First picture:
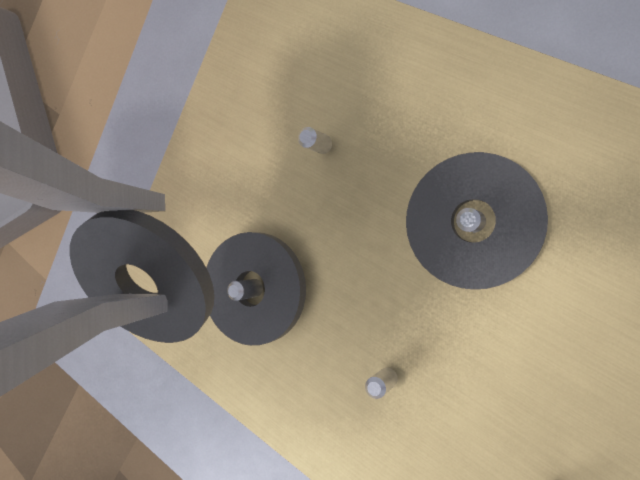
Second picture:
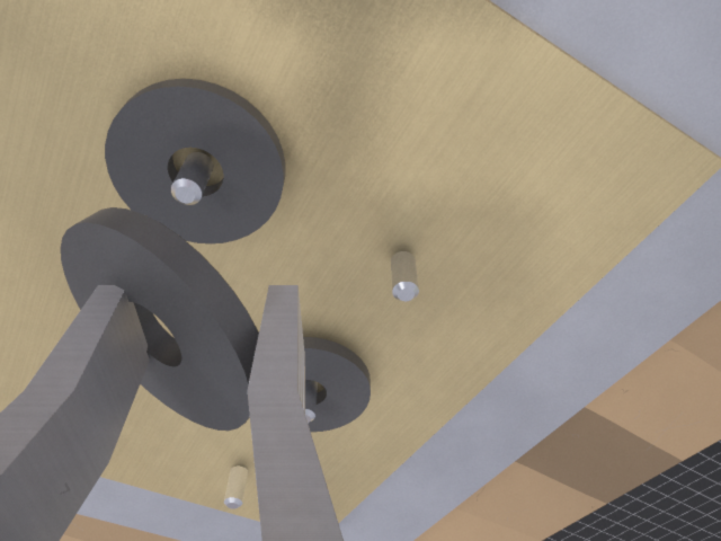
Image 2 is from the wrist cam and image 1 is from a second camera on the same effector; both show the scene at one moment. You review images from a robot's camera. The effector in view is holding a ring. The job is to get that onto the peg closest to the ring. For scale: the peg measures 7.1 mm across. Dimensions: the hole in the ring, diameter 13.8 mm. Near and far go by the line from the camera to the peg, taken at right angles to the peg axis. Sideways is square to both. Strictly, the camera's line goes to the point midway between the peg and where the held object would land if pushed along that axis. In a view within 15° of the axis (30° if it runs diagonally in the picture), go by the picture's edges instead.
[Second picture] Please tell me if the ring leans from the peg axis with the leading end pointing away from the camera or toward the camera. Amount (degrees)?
toward, 18 deg

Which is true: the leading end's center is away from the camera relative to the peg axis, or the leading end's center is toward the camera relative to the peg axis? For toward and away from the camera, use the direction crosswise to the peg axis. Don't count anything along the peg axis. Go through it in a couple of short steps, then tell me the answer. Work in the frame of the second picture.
The second picture: leading end at [175, 316], peg at [185, 194]
The first picture: leading end at [147, 273], peg at [233, 291]
Let g be the gap along the axis, d the offset away from the second picture's camera, and s the offset to the right in the second picture
s ≈ 7.4 mm
In the second picture it looks 20.2 mm out along the axis: 0.57 g + 0.82 d - 0.04 s = 20.2
In the first picture it looks 23.6 mm out along the axis: 0.57 g - 0.66 d - 0.49 s = 23.6
Solving: g = 42.5 mm, d = -4.5 mm
Answer: toward

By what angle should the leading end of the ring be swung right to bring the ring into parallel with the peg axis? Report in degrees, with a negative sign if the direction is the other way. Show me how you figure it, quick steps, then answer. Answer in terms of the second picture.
Leading end at [175, 316]
10 mm back along its center line: [129, 352]
If it were straight, that would be at [159, 358]
The difference has a component of 29.4 px left
At about 6.4 px/mm, that's 29.4 / 6.4 = 4.6 mm
Its tail end leans asin(4.6 / 10) = 27° that way, so its leading end points right
Answer: -27

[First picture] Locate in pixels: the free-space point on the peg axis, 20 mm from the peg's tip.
[198, 296]

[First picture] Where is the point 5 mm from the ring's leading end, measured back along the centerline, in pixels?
[136, 284]

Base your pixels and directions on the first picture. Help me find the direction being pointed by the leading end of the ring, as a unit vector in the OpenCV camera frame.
[0.32, -0.53, 0.78]

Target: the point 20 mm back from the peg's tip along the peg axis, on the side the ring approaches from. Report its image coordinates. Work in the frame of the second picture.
[161, 244]

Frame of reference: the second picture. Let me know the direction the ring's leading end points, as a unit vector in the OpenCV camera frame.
[0.53, -0.54, 0.65]

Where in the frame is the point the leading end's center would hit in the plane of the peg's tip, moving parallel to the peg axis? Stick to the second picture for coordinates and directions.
[222, 193]

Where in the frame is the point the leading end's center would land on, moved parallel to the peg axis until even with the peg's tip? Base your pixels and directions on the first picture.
[231, 267]
